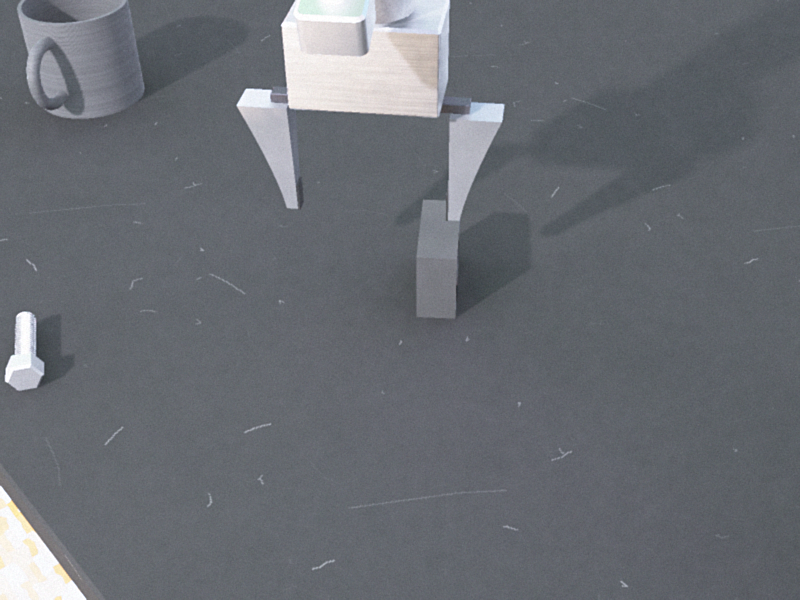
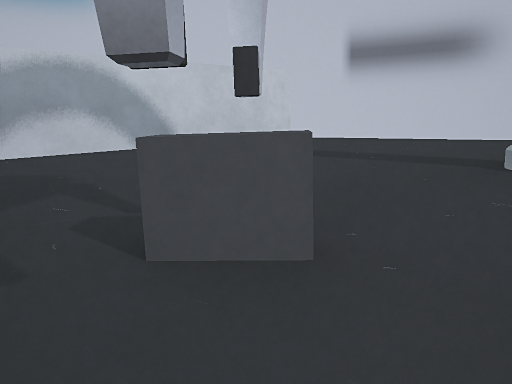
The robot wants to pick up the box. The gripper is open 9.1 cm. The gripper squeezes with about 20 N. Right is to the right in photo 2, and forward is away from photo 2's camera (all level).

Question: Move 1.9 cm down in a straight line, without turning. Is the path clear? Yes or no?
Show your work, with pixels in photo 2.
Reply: Path of the gripper's tip: (220, 87) to (223, 156)
Height above the table: 6.1 cm to 4.2 cm
After 1.5 cm, a finger hits the box at (237, 133).
Answer: No
